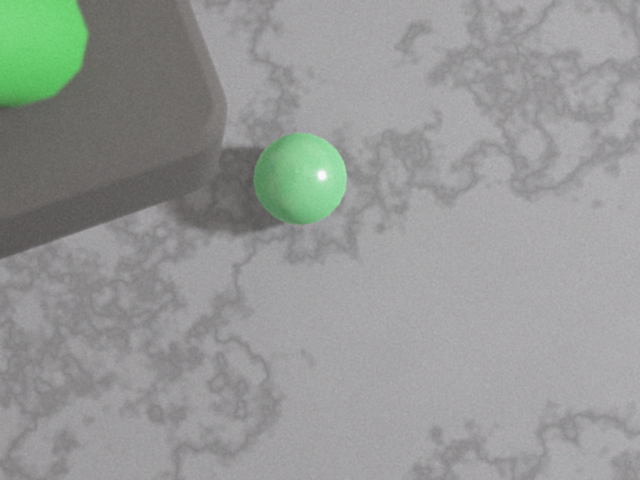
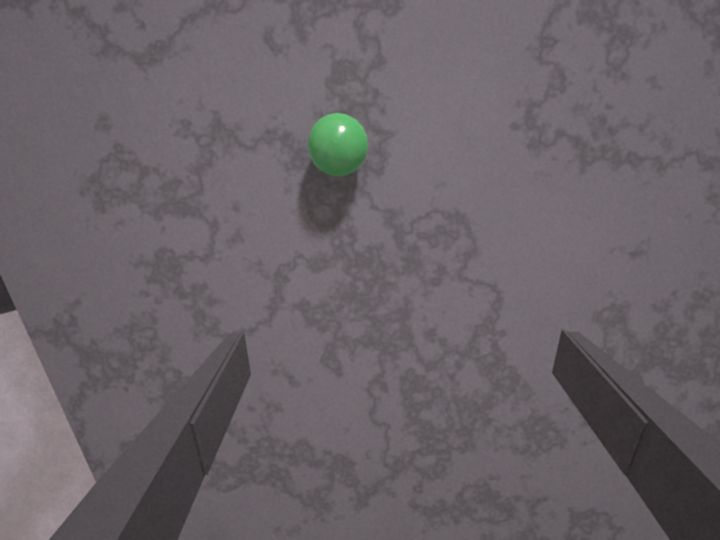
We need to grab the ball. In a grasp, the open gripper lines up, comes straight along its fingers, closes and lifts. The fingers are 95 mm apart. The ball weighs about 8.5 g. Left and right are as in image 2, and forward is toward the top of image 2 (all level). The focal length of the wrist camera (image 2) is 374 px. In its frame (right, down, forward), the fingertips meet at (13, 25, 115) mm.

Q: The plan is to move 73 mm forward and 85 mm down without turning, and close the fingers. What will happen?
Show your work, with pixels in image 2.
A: Open fingertips: (295, 155) and (483, 152)
Their height above the table: 15 mm
Way in: clear.
The fingers overlap it by 14 mm from their tips.
Width at the pads: 29 mm
Once gripped, the pads press on it about 10° from head-on.
Weight: about 8.5 g
Center of mass: (338, 145)
The pads can hold that.
Answer: It's held firmly, and lifts cleanly.

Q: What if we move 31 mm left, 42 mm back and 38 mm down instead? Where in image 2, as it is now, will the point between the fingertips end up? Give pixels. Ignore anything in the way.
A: (318, 413)

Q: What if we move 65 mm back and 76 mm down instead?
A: (386, 418)

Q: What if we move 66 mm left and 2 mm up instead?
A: (187, 352)
